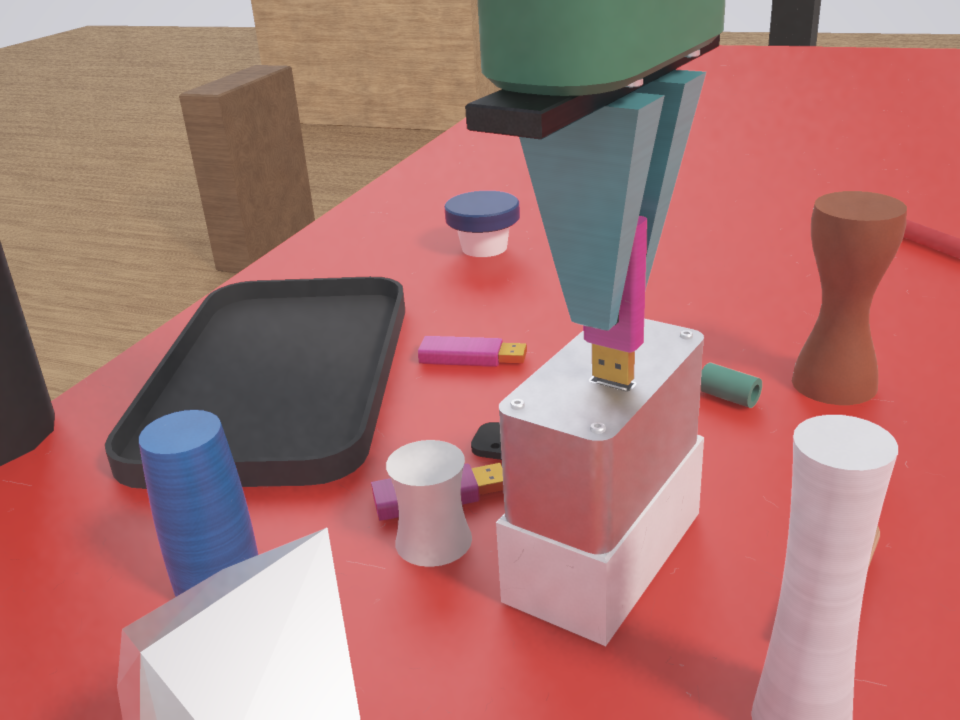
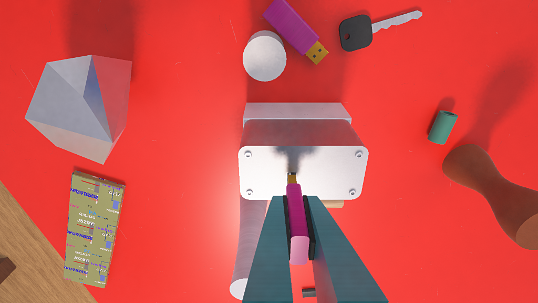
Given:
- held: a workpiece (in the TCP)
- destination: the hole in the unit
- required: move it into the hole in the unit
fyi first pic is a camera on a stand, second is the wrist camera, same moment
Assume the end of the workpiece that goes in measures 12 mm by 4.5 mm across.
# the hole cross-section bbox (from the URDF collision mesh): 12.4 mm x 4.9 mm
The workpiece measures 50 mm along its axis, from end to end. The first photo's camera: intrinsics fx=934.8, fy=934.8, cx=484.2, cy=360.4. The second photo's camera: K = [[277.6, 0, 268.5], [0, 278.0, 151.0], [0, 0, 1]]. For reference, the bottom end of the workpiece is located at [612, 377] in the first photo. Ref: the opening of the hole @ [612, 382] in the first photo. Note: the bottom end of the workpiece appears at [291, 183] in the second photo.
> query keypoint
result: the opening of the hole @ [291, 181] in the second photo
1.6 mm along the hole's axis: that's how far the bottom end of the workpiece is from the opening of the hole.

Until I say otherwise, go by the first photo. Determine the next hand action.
It's lined up and straight, so guide it straight in.
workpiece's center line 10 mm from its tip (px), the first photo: [613, 348]
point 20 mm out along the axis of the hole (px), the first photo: [613, 322]
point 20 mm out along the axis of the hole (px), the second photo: [294, 202]
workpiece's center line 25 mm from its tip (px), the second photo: [294, 211]
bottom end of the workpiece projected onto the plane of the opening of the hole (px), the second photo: [291, 181]
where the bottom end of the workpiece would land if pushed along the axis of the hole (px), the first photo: [612, 382]
